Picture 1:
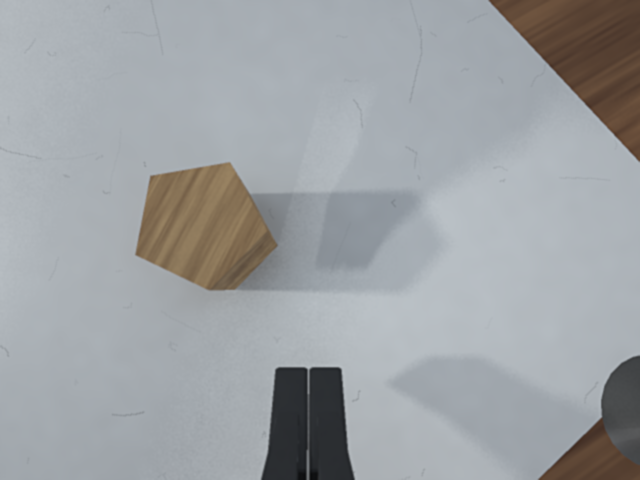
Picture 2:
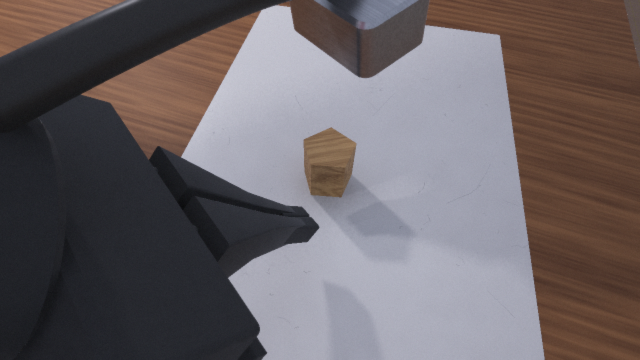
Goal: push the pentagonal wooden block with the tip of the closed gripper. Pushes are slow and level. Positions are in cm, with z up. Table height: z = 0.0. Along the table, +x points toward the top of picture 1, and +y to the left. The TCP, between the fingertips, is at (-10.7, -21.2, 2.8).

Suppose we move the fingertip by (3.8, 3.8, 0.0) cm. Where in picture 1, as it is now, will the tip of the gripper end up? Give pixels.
(190, 258)

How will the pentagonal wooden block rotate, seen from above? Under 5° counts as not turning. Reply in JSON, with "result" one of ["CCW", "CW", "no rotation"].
{"result": "CW"}
